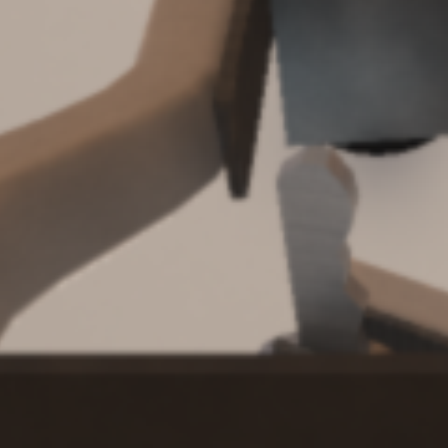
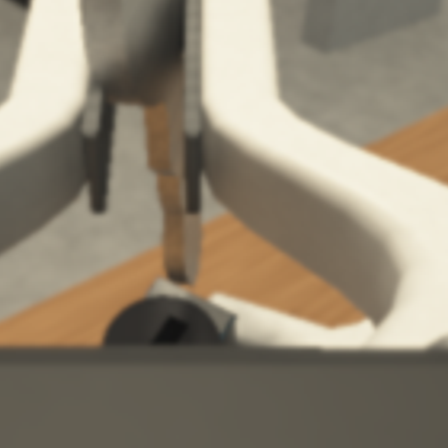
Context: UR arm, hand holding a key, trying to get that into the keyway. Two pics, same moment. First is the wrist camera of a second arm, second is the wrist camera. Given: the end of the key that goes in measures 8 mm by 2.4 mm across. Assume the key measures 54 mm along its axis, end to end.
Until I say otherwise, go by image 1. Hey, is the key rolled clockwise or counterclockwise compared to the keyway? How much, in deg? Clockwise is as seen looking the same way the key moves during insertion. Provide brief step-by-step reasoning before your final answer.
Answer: Across its tip, its midline runs from (304, 153) to (329, 156)
Matched to the keyway, that would run from (304, 156) to (329, 154)
So it's rolled about 16° counterclockwise
Answer: 16° counterclockwise
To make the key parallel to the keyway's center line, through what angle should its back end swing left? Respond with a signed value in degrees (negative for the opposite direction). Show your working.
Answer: Tip at (316, 155)
30 mm back along its center line: (337, 342)
If it were straight, that would be at (335, 362)
The difference has a component of 2.2 px right
At about 9.11 px/mm, that's 2.2 / 9.11 = 0.2 mm
Its back end leans asin(0.2 / 30) = 0° that way
Answer: 0
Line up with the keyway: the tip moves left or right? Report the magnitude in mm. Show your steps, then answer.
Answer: Tip at (316, 155), keyway at (380, 103)
Gap along the axis ≈ 5.8 mm
Pushed straight in, it lands at (312, 106)
Its miss has a component of 68.1 px left
Scale that way ≈ 10.98 px/mm
Offset = 68.1 / 10.98 = 6.2 mm
Answer: 6.2 mm right
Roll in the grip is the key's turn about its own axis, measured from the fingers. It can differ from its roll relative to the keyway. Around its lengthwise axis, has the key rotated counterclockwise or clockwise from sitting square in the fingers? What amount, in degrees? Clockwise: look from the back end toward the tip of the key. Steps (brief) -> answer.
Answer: Across its tip, its midline runs from (304, 153) to (329, 156)
Square in the fingers, that would run from (305, 151) to (328, 159)
So it's rolled about 13° clockwise
Answer: 13° clockwise
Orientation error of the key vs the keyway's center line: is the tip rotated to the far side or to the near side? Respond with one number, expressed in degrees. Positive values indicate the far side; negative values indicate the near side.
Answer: -5
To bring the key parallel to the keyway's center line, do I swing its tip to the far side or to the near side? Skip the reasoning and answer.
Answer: far side
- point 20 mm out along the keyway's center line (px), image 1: (387, 257)
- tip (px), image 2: (186, 276)
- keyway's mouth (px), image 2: (161, 347)
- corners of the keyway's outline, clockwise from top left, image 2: (169, 314), (190, 324), (152, 382), (131, 371)
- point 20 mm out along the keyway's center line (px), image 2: (156, 237)
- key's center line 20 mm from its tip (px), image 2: (170, 153)
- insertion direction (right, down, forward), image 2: [0.00, 0.78, 0.62]
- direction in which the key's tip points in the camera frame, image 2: [0.08, 0.80, 0.59]
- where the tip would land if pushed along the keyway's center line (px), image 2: (187, 306)
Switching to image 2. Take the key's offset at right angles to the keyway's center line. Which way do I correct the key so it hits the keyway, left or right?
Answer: left
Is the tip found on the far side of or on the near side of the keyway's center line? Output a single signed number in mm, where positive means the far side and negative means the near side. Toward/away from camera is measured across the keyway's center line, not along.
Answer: 5.4
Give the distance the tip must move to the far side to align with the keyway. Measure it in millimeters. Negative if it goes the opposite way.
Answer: -5.4
